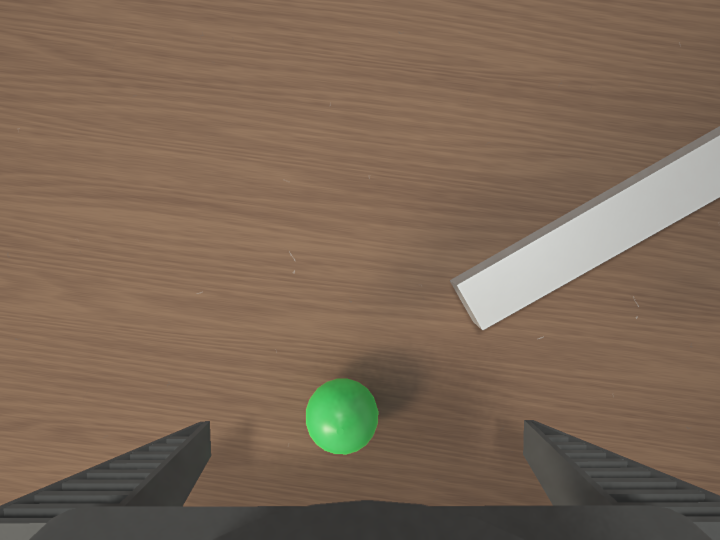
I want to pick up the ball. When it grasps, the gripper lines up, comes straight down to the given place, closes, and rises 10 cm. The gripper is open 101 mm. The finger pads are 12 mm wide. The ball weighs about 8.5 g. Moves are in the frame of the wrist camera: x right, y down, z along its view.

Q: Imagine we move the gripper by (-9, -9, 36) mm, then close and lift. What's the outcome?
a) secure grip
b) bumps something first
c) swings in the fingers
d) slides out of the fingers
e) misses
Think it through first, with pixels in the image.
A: Open fingertips: (218, 382) and (469, 381)
Their height above the table: 20 mm
Way in: clear.
The fingers overlap it by 5 mm from their tips.
They meet a corner or a slope.
That's too steep for friction to hold.
Answer: d

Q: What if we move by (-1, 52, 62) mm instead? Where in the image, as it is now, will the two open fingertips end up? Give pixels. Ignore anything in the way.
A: (252, 503) and (474, 502)
